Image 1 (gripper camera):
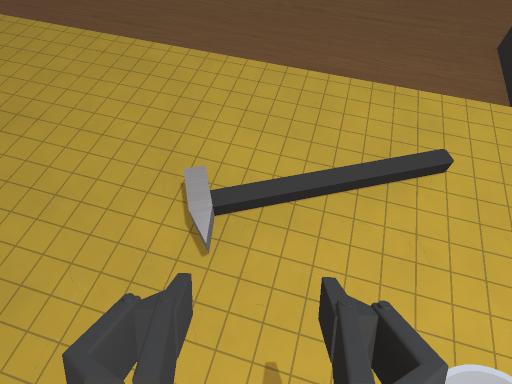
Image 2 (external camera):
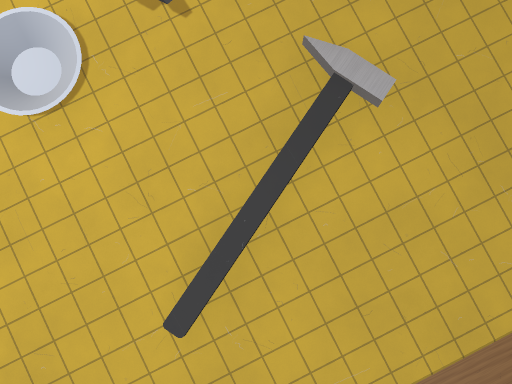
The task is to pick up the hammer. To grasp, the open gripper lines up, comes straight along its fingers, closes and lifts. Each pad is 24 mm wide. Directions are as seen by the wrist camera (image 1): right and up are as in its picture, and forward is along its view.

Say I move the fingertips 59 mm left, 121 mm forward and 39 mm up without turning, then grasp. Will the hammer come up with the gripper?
Yes

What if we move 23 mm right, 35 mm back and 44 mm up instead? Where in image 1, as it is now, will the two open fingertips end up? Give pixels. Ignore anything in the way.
[234, 208] and [399, 212]

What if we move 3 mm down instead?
[192, 300] and [319, 304]

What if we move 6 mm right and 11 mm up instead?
[205, 273] and [332, 276]

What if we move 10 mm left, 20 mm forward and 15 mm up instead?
[180, 256] and [293, 260]

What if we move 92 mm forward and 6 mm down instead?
[215, 264] and [296, 267]

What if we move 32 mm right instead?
[258, 294] and [386, 298]

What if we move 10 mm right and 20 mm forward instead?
[217, 283] and [330, 286]

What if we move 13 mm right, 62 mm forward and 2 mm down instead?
[229, 269] and [321, 271]
